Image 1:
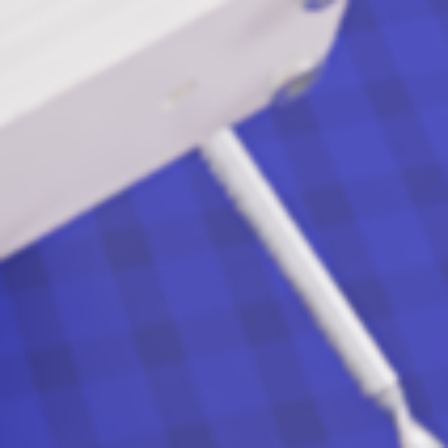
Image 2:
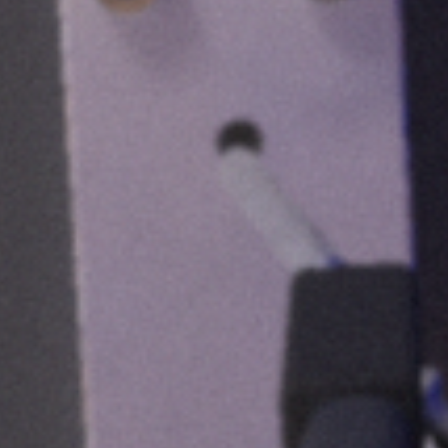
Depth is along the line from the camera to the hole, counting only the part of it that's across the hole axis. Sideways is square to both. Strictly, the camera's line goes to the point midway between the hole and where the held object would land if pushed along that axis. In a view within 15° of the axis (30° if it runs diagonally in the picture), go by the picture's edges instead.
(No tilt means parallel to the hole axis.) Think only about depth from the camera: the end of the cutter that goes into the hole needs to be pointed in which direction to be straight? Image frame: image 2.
Toward the camera
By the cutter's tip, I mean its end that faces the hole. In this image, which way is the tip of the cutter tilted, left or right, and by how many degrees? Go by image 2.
Left, 14 degrees
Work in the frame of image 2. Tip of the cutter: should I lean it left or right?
Right.
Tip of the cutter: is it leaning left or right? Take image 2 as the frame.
Left.
